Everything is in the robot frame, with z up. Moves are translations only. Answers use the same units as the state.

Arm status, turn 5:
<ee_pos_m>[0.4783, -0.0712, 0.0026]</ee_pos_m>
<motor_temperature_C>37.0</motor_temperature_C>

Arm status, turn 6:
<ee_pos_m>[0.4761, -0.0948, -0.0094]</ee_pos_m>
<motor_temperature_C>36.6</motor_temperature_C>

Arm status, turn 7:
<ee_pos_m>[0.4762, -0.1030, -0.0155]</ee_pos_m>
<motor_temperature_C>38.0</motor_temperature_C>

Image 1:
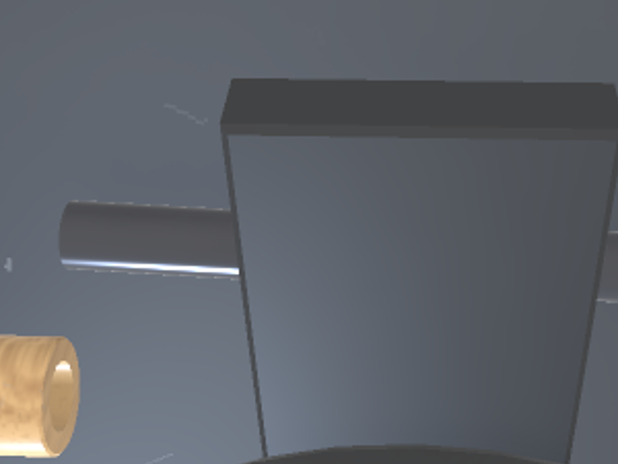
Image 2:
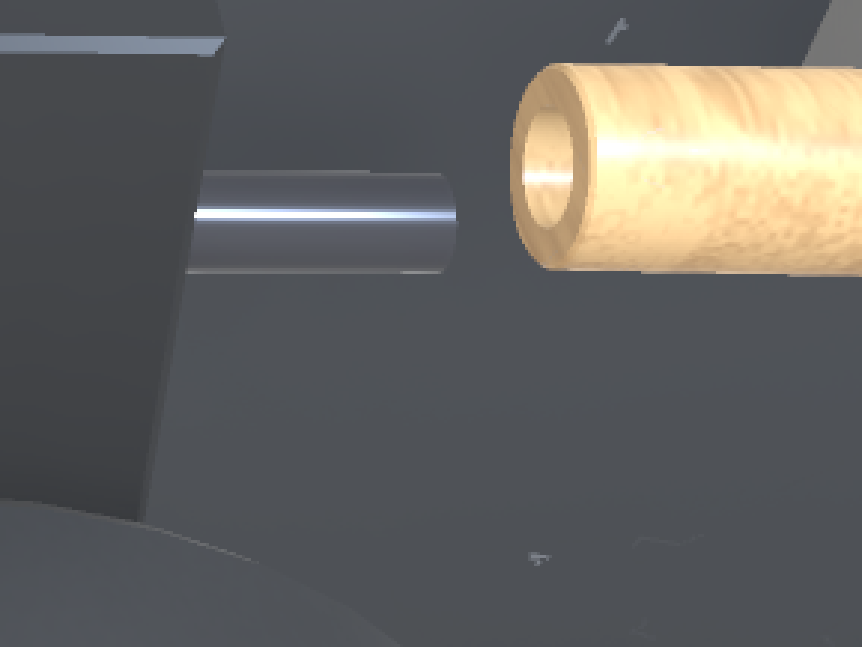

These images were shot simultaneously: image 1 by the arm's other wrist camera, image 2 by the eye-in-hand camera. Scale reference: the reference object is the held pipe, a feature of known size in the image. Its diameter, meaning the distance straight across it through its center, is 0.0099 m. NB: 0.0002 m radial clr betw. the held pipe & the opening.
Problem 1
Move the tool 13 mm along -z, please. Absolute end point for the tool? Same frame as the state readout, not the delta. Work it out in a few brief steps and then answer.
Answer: Now at [0.4762, -0.1030, -0.0155]
Move by [0.0000, 0.0000, -0.0130]
x: 0.4762 + 0.0000 = 0.4762
y: -0.1030 + 0.0000 = -0.1030
z: -0.0155 - 0.0130 = -0.0285
Answer: [0.4762, -0.1030, -0.0285]

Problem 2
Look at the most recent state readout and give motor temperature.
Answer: 38.0 C

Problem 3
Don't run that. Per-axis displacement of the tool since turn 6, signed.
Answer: [0.0001, -0.0082, -0.0061]
